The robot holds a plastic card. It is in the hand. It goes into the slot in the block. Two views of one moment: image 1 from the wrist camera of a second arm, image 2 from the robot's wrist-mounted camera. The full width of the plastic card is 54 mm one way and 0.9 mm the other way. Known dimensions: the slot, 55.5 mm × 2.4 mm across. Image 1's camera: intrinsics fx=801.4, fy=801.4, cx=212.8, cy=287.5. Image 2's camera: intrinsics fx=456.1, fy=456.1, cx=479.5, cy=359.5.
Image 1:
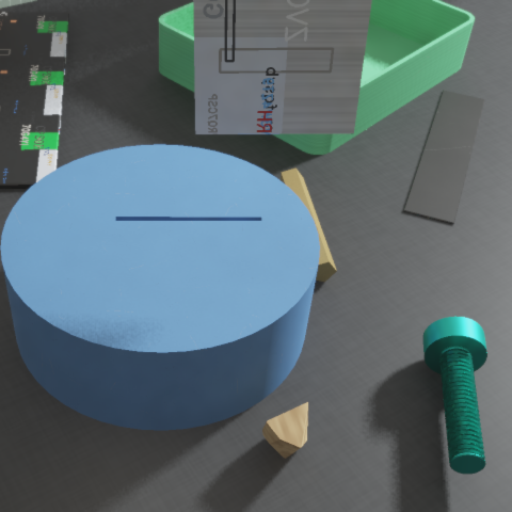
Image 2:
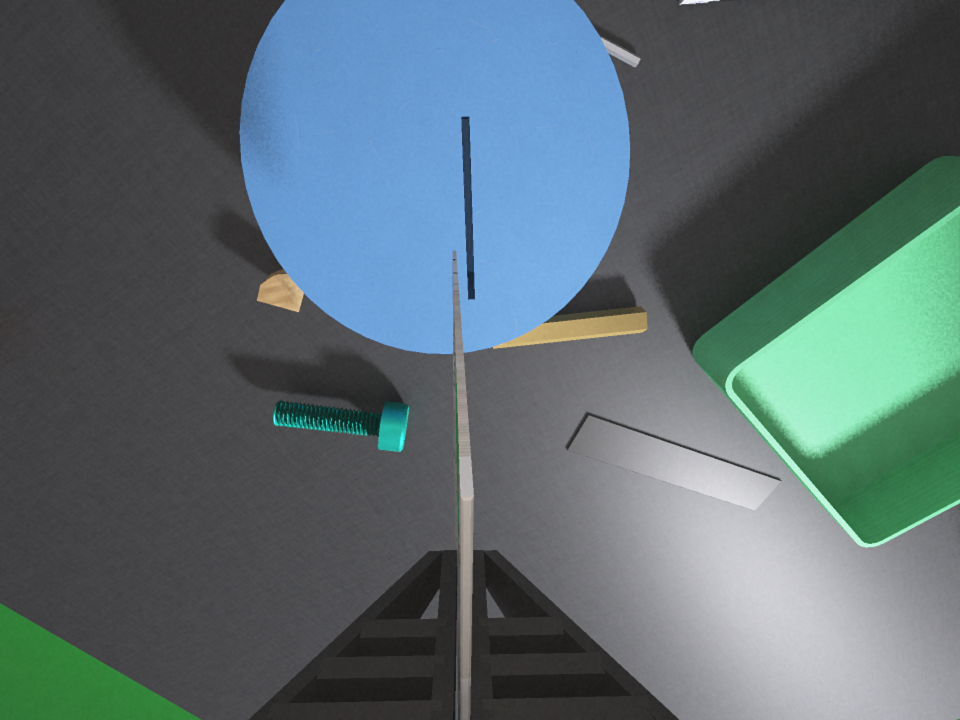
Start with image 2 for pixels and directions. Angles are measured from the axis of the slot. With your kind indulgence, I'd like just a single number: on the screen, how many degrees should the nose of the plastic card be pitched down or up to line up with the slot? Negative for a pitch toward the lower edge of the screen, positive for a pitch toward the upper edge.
+3°

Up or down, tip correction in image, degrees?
Up 3°

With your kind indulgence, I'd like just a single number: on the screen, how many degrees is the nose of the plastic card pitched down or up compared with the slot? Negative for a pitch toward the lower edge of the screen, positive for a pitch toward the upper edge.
-3°

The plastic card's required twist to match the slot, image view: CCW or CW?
CCW

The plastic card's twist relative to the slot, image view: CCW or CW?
CW

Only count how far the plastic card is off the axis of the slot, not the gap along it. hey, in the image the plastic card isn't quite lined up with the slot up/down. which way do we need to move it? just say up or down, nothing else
up

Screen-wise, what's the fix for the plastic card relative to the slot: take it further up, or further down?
Take it further up on the screen.

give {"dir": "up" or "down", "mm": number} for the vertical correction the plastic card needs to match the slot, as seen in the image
{"dir": "up", "mm": 28}

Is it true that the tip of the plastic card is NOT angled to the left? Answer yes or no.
no

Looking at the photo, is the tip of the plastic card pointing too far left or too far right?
It's pointing too far left.

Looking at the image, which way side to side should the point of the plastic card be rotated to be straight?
Right

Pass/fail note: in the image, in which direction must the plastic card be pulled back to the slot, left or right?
Right

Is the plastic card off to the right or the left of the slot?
It's off to the left.

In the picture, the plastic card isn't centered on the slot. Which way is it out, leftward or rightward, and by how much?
Leftward, 4 mm
